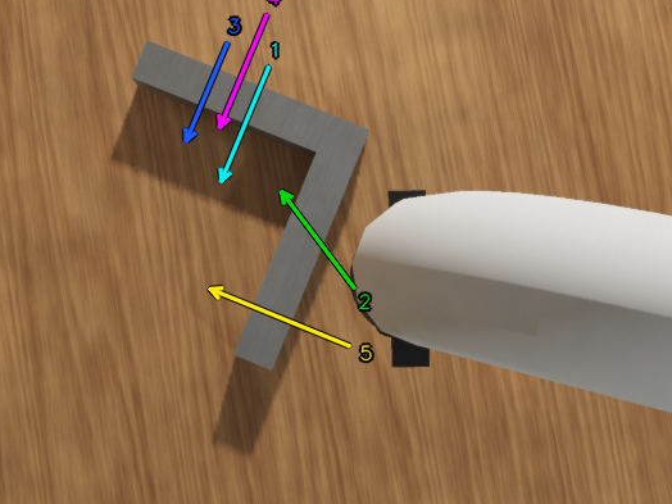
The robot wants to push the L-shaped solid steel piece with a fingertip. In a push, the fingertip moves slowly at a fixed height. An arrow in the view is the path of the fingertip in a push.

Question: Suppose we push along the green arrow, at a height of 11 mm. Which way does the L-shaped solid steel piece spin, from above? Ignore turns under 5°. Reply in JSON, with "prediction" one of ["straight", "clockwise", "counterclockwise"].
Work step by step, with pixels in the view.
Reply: The push goes from (354, 287) to (281, 191).
In the view, it goes mostly up.
The center of mass is at (271, 179).
The push's line passes through the center of mass.
Pushing up, through the center of mass, slides it with almost no turn.
Answer: {"prediction": "straight"}
